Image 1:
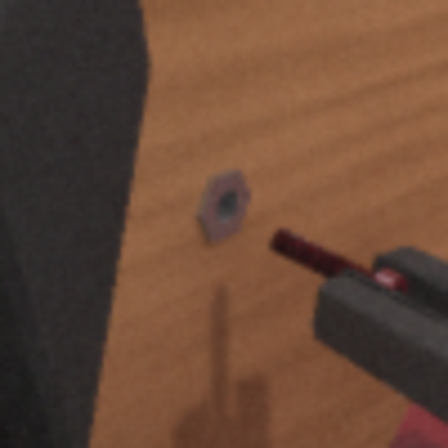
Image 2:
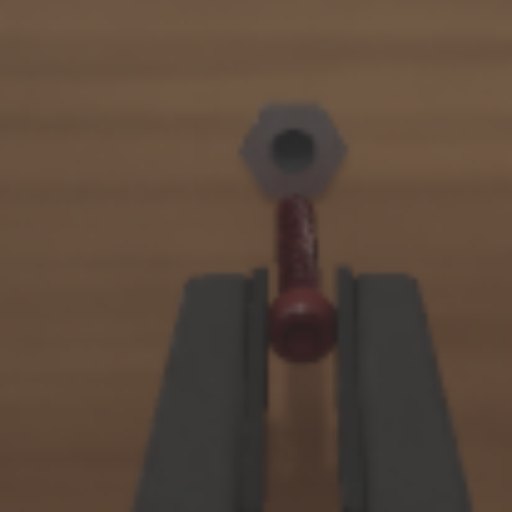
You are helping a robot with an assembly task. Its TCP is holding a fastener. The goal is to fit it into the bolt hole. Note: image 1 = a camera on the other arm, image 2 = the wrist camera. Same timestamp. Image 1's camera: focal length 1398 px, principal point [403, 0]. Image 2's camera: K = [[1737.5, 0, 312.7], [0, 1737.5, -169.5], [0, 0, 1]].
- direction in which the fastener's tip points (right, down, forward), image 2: [-0.04, -0.31, 0.95]
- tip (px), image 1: [277, 239]
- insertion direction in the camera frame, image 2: [-0.01, -0.17, 0.99]
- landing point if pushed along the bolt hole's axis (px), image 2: [294, 175]

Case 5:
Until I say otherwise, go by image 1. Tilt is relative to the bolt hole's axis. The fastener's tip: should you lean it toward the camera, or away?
away

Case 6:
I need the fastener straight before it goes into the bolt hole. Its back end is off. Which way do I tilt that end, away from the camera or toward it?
Toward the camera.
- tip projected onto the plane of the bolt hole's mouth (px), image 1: [227, 222]
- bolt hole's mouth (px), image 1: [227, 206]
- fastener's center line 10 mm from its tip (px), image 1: [331, 266]
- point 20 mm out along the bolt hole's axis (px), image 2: [293, 226]

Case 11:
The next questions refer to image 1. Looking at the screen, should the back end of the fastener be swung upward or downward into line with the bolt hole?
upward

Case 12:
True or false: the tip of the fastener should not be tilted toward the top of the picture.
True
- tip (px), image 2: [294, 211]

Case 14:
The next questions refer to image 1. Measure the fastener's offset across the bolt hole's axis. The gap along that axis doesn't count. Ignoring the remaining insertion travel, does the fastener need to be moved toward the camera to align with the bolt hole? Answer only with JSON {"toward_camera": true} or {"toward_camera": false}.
{"toward_camera": true}

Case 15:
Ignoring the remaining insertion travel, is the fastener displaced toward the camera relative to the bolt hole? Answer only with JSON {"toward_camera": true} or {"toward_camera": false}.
{"toward_camera": false}
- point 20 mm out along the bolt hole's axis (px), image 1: [333, 240]
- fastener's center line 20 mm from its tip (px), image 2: [302, 329]
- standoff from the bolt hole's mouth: 10 mm
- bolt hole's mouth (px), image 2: [293, 151]

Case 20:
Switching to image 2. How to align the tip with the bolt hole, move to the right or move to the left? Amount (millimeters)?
0 mm

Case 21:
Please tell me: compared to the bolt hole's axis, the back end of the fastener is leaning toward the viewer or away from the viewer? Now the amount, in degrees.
away, 8.6°

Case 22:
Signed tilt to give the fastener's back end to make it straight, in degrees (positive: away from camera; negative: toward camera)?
-8.6°
